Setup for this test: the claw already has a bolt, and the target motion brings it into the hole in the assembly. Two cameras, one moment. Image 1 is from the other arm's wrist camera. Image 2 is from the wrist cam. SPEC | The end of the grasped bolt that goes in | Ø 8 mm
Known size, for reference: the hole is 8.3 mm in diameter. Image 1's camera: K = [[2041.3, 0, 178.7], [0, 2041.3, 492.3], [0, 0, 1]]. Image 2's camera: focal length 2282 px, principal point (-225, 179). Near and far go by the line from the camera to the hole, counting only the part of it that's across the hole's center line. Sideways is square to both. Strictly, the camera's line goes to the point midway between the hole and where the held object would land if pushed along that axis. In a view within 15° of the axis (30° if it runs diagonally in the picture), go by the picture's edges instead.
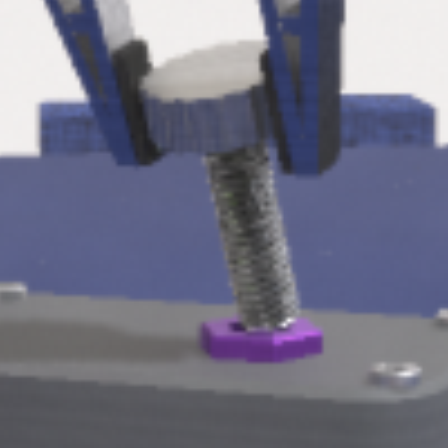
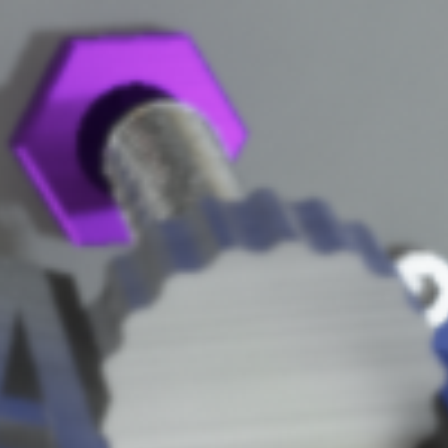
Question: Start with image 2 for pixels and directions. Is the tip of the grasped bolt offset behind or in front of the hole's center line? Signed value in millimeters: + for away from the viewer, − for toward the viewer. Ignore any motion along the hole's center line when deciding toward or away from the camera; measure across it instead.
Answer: 1.6
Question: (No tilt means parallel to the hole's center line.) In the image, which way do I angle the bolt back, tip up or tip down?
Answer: Tip down
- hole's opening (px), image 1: (260, 326)
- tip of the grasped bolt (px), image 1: (270, 318)
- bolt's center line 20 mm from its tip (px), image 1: (239, 172)
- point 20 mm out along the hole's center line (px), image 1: (260, 168)
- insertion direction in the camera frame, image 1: [0.01, 0.96, 0.29]
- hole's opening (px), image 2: (134, 141)
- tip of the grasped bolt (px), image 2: (161, 151)
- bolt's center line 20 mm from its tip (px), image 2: (220, 286)
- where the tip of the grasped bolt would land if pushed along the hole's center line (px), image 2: (156, 149)
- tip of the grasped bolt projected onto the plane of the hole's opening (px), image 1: (270, 327)
